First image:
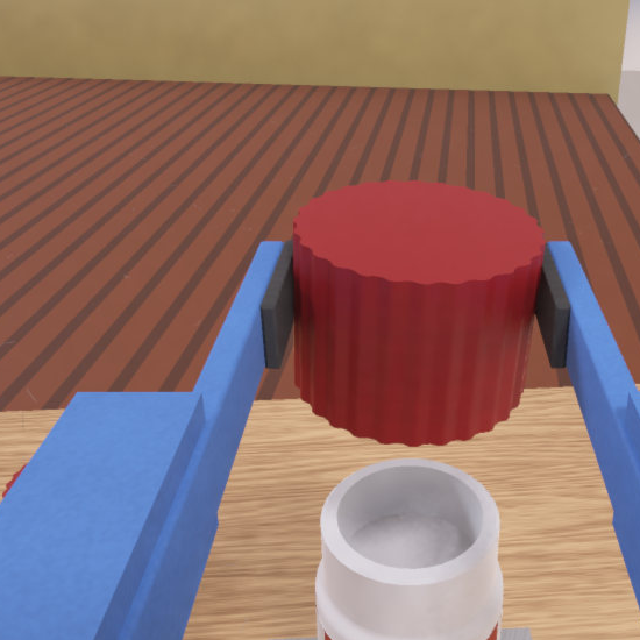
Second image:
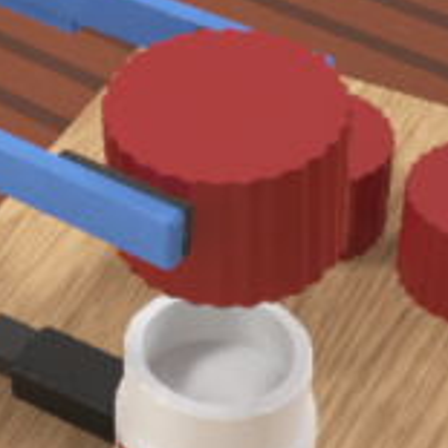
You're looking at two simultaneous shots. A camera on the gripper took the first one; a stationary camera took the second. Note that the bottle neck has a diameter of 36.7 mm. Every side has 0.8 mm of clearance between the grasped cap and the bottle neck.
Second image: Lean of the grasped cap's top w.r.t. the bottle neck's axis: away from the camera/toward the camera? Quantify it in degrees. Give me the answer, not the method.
toward, 1.5°

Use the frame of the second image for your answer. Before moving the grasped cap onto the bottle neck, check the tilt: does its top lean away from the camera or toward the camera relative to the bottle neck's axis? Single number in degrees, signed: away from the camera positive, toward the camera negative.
-1.5

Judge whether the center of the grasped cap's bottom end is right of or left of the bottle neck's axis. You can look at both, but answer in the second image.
right

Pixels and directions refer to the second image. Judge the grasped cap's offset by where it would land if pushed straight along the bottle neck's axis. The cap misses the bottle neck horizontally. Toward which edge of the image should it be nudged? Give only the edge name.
left

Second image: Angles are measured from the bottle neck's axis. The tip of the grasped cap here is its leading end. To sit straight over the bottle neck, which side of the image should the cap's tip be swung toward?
Left

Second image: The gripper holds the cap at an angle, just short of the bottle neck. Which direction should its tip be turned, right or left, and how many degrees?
Left, 3.0 degrees
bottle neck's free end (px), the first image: (410, 513)
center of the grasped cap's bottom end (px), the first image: (409, 372)
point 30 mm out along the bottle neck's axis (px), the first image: (412, 389)
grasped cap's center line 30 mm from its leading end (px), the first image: (419, 227)
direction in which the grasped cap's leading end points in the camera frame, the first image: [-0.06, 0.89, 0.44]
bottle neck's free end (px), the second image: (217, 347)
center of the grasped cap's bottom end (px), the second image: (228, 225)
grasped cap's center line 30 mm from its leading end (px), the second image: (223, 104)
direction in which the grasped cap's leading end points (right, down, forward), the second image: [0.17, 0.78, 0.60]
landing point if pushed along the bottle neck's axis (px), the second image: (223, 348)
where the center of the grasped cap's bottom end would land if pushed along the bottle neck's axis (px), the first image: (407, 509)
